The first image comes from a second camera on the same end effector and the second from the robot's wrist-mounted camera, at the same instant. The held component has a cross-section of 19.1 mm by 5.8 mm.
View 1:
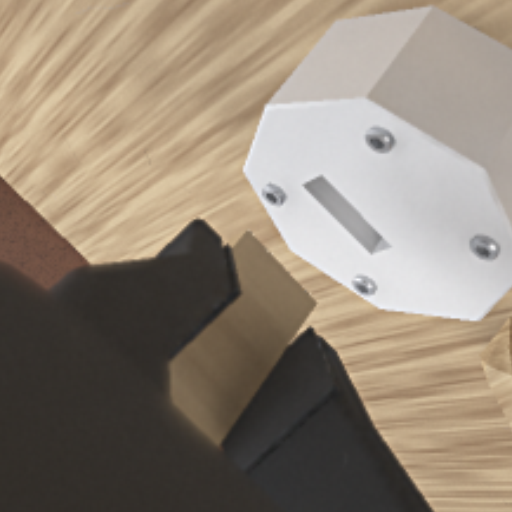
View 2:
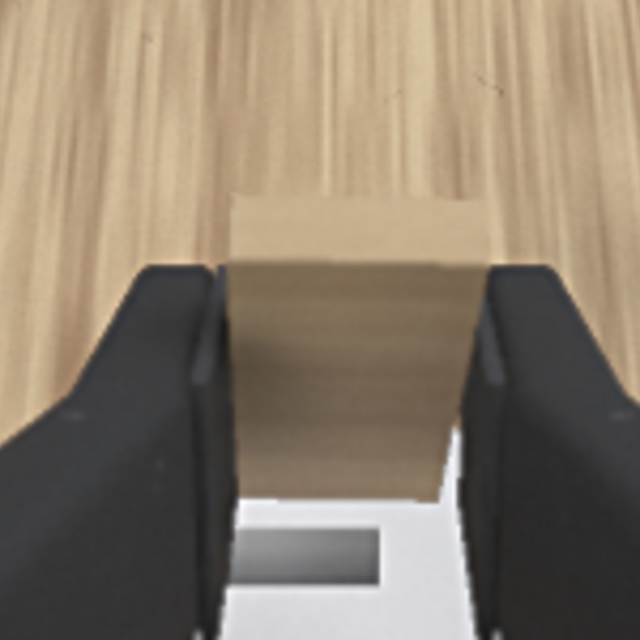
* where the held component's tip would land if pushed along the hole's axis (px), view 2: (339, 563)
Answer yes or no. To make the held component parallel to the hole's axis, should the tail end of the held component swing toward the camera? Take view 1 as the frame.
no
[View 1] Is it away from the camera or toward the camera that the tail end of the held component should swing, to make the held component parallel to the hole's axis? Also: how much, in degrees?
3° away
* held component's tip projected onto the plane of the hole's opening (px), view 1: (328, 193)
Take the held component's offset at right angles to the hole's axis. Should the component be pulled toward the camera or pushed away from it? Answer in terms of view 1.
pushed
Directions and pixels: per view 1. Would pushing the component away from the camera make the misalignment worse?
No
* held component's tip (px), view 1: (274, 269)
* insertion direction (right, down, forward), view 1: [0.56, -0.64, 0.52]
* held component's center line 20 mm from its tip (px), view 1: (216, 346)
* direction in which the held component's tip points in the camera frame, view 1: [0.57, -0.60, 0.56]
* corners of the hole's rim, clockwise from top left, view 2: (190, 527), (378, 526), (380, 586), (187, 587)
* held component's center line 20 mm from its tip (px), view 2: (346, 377)
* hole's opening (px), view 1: (346, 215)
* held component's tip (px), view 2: (339, 474)
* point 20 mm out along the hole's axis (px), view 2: (277, 472)
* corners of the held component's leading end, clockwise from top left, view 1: (232, 236), (248, 228), (318, 302), (300, 308)
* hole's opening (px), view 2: (284, 556)
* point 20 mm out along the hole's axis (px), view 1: (297, 287)
